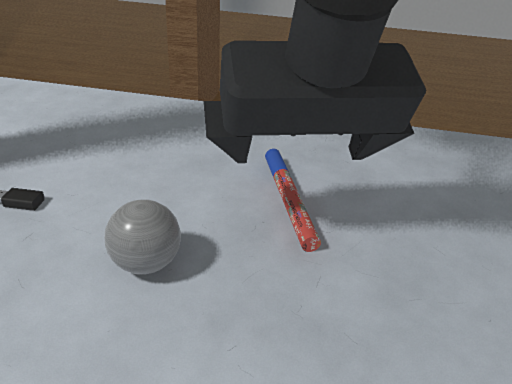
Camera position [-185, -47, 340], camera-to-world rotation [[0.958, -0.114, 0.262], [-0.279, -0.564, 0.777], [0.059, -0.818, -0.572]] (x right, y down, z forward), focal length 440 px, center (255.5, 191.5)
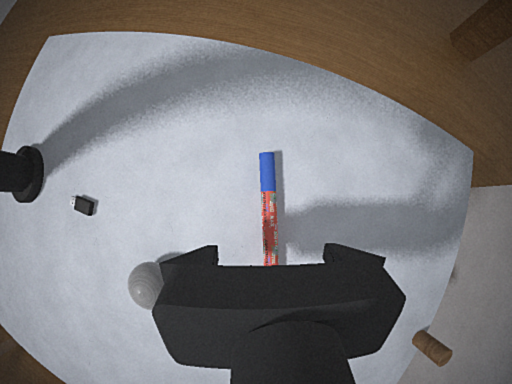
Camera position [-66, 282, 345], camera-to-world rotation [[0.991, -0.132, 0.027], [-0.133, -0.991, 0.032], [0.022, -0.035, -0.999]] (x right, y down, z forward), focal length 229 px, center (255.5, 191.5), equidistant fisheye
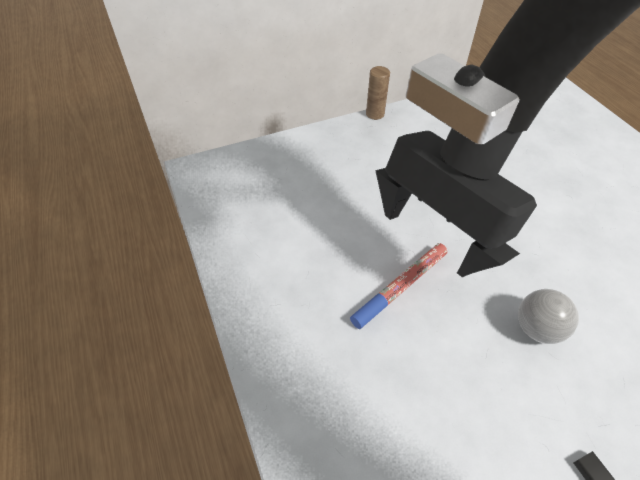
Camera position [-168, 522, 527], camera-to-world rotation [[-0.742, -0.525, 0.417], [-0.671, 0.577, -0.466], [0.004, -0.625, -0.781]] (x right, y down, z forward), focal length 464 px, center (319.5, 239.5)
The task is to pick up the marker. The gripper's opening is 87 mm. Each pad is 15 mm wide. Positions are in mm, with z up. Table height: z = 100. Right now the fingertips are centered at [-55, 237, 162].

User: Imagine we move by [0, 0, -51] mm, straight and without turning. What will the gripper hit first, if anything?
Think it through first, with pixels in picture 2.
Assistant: Path of the gripper's tip: [271, 252] to [267, 241]
Height above the table: 62 mm to 11 mm
Nothing is in the way.
Answer: Nothing
